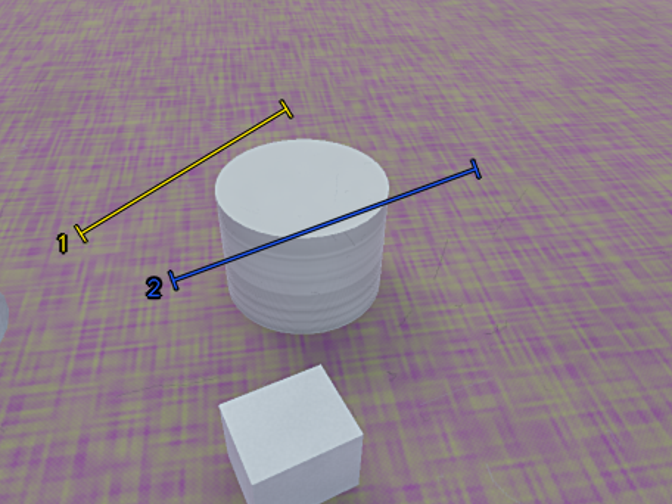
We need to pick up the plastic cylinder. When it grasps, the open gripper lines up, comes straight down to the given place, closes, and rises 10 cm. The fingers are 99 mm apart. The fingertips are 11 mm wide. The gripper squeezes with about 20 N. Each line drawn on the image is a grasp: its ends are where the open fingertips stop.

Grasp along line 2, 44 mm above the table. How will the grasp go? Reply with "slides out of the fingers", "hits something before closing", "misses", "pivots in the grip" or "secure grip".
misses
